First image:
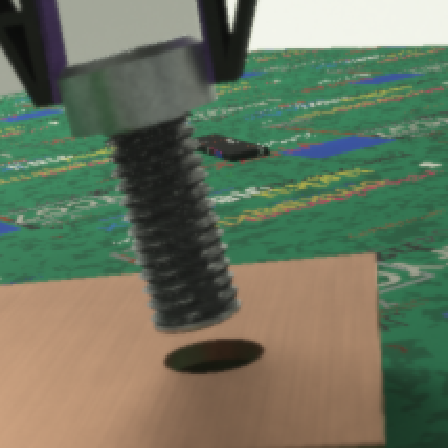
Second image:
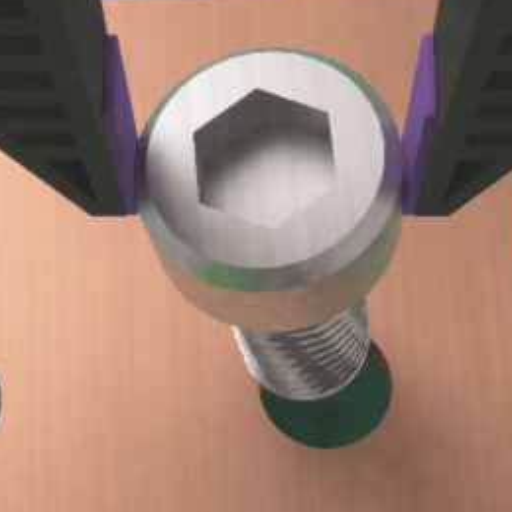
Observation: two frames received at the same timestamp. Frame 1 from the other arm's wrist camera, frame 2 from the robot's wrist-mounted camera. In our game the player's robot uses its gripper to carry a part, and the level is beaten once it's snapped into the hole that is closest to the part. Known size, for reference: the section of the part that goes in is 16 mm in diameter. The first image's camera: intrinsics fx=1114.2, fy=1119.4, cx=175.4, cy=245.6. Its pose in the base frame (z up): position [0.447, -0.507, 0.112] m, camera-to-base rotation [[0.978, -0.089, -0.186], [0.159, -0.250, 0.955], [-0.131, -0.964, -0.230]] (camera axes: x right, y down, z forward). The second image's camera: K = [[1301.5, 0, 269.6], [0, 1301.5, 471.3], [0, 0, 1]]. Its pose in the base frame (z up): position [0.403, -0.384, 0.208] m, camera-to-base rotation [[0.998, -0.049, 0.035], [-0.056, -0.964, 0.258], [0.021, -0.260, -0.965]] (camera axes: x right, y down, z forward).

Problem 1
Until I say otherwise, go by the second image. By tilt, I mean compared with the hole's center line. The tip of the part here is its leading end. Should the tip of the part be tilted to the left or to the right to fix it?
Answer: The tip should be tilted to the left.

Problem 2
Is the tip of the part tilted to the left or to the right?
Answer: The tip is tilted to the right.

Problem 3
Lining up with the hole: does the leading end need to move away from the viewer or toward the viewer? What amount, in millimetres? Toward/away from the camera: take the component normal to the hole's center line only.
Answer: Toward, 3.0 mm
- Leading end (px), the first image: (198, 318)
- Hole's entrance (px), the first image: (214, 355)
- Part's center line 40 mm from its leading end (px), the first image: (137, 88)
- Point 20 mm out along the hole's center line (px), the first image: (199, 240)
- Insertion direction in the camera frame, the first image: [0.13, 0.96, 0.23]
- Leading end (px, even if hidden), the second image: (306, 343)
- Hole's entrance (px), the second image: (325, 384)
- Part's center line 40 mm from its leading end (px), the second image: (271, 190)
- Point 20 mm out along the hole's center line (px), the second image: (336, 326)
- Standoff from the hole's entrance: 5.5 mm
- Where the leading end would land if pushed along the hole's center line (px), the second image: (304, 358)
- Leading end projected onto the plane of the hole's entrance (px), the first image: (202, 349)

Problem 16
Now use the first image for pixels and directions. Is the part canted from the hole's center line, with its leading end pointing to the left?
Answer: No

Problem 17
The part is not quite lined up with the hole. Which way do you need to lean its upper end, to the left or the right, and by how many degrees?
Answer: To the right, 7°
